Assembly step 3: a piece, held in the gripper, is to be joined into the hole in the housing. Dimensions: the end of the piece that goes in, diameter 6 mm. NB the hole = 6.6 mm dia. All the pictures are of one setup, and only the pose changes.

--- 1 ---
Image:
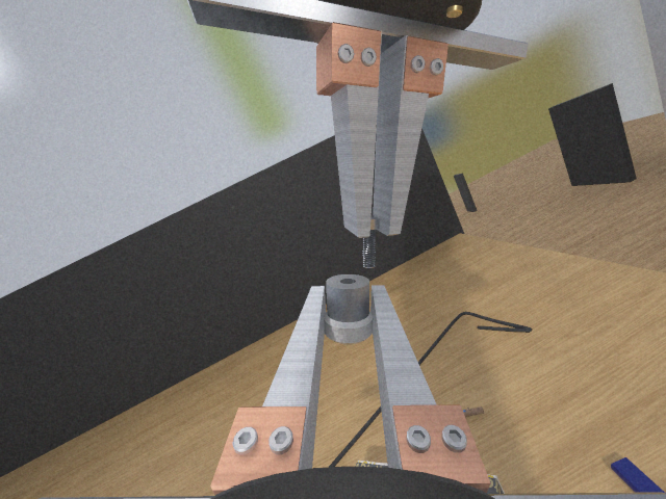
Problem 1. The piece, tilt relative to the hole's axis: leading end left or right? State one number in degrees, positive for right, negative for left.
0
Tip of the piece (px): (369, 266)
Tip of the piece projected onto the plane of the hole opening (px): (369, 268)

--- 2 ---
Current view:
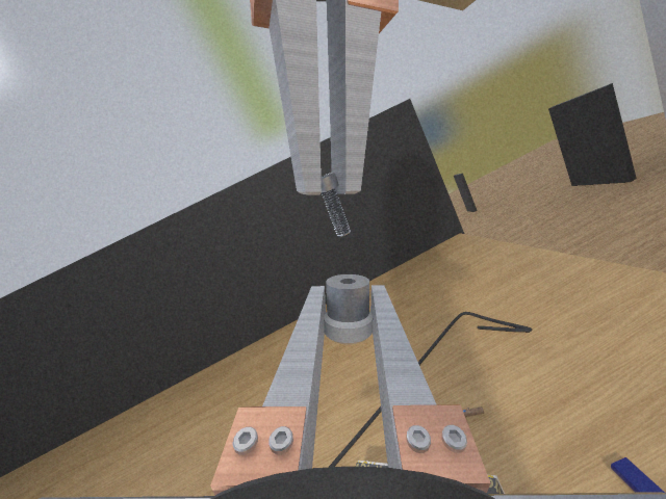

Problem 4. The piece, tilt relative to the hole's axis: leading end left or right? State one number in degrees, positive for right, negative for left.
18
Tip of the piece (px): (343, 233)
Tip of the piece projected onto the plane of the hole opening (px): (344, 281)

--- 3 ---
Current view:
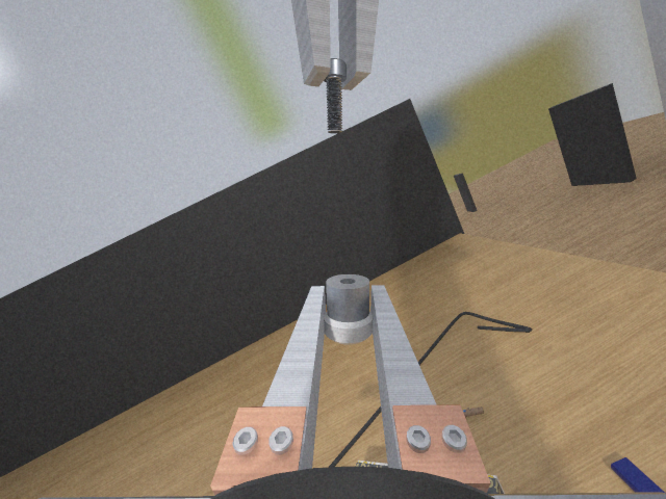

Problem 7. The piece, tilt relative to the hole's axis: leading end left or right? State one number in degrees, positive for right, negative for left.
0
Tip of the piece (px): (335, 132)
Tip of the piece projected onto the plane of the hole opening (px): (338, 278)

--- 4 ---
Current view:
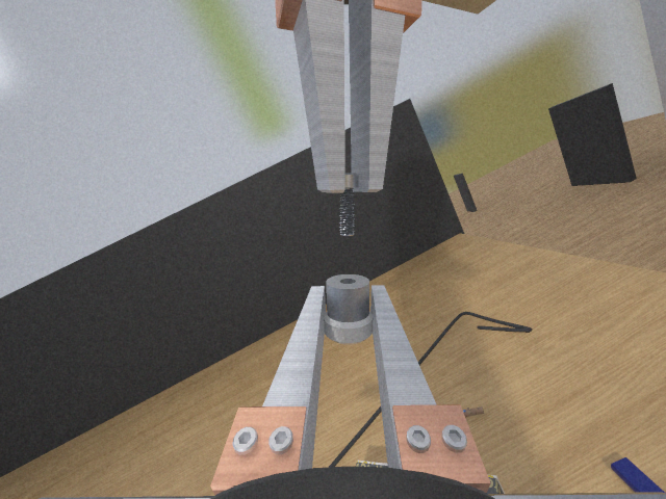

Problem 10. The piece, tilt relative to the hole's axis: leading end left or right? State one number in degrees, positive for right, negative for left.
0
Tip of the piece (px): (347, 234)
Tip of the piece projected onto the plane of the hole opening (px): (347, 281)
